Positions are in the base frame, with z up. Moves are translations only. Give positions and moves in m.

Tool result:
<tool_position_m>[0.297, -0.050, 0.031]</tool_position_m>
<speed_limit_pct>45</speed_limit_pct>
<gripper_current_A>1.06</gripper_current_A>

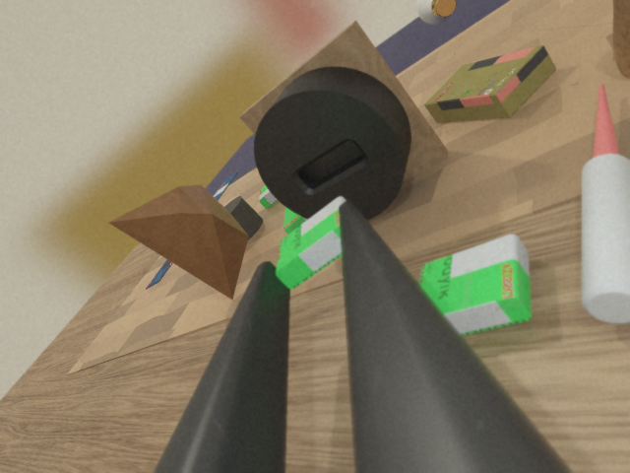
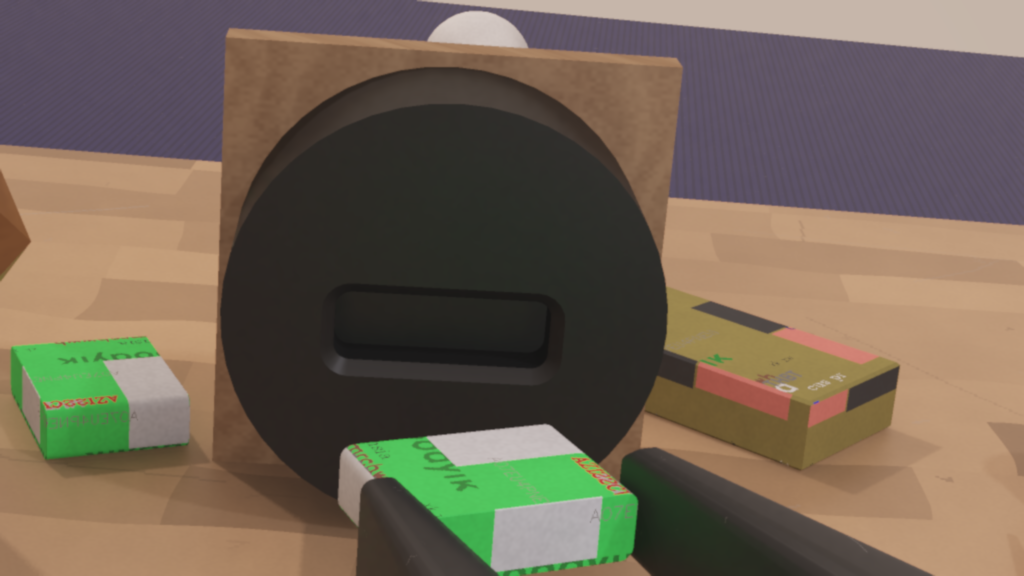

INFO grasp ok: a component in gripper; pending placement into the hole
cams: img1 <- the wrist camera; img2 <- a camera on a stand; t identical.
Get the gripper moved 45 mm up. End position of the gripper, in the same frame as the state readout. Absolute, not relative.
[0.297, -0.050, 0.076]
